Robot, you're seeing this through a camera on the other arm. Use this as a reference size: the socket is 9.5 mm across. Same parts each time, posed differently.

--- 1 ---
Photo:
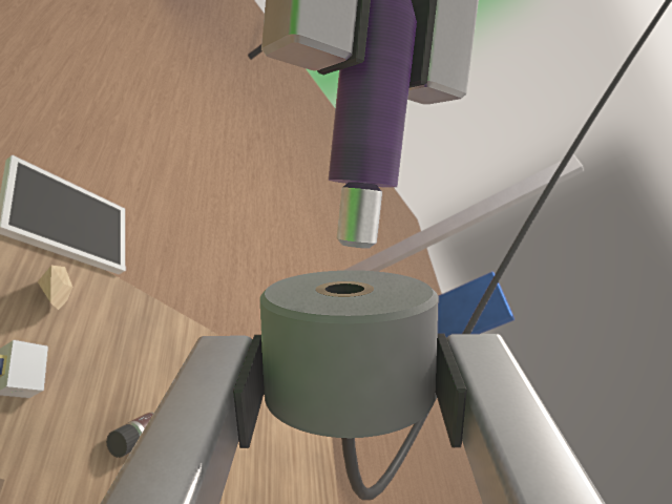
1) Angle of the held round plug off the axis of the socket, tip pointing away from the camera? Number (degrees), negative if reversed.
-5.5
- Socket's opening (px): (344, 288)
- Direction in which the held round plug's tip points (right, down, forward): [-0.10, 0.99, 0.10]

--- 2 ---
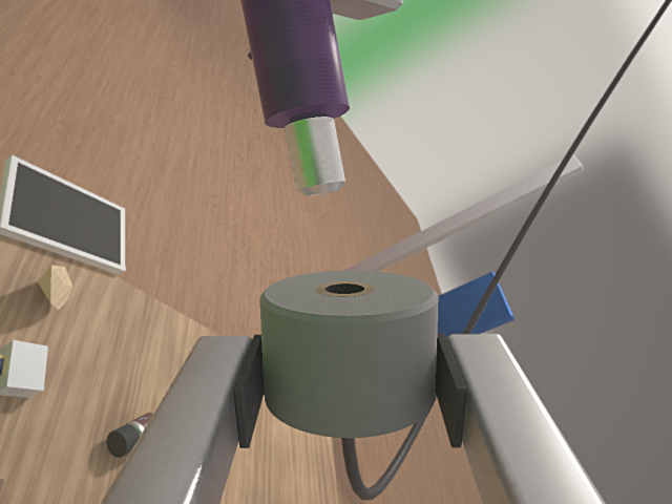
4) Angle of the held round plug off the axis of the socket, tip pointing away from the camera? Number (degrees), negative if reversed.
-6.8
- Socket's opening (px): (344, 288)
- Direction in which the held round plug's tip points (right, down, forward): [0.19, 0.98, 0.08]

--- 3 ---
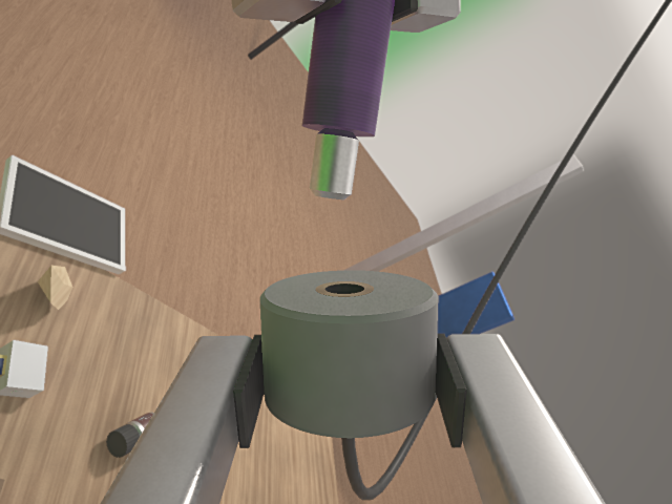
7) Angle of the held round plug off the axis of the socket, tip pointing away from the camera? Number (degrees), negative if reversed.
-1.9
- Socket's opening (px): (344, 288)
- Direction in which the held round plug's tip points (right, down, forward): [-0.14, 0.98, 0.16]

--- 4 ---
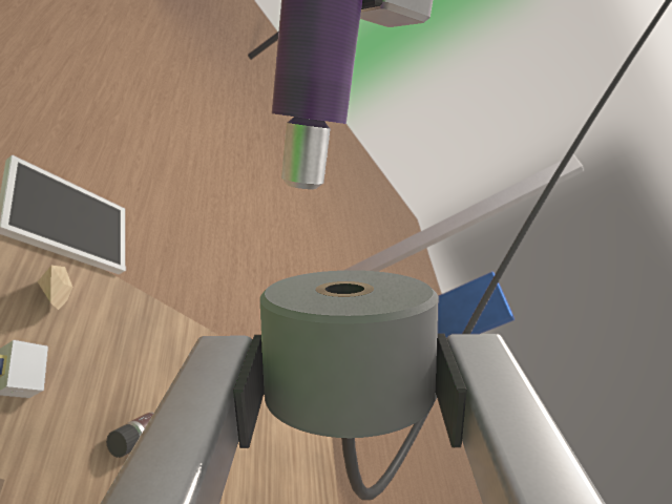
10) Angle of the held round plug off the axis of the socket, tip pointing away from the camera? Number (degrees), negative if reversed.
+5.1
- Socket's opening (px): (344, 288)
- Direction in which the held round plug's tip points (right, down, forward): [-0.13, 0.95, 0.27]

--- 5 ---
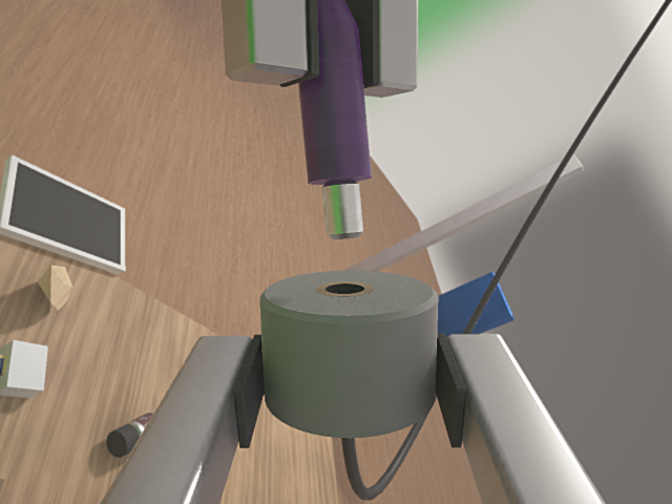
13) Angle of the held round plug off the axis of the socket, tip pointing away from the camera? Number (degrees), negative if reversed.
-7.7
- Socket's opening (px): (344, 288)
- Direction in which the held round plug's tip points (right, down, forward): [0.09, 0.99, 0.06]

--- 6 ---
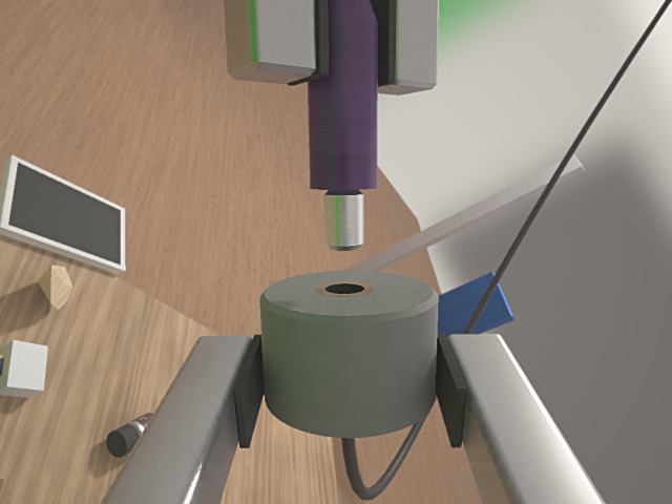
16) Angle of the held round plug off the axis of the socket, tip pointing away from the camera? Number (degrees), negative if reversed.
0.0
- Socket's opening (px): (344, 288)
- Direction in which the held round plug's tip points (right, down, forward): [0.01, 0.98, 0.19]
